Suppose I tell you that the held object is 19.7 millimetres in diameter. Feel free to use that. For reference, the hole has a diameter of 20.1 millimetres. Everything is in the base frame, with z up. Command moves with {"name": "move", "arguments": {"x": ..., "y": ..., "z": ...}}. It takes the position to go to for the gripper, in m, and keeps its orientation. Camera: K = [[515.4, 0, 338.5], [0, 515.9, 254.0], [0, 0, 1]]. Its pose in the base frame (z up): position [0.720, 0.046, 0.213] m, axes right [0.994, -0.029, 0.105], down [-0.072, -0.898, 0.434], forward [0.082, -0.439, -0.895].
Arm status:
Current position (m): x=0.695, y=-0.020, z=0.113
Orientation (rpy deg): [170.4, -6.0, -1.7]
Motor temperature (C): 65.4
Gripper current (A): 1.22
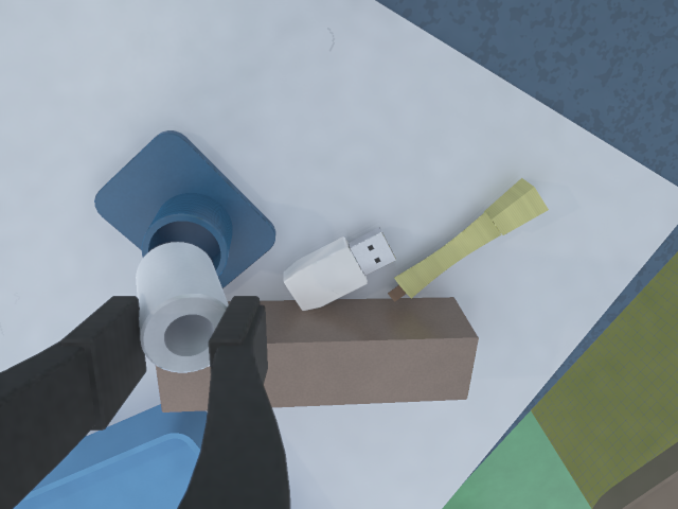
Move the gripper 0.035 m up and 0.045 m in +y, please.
{"name": "move", "arguments": {"x": 0.695, "y": 0.025, "z": 0.148}}

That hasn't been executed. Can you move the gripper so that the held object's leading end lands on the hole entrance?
{"name": "move", "arguments": {"x": 0.695, "y": -0.020, "z": 0.099}}
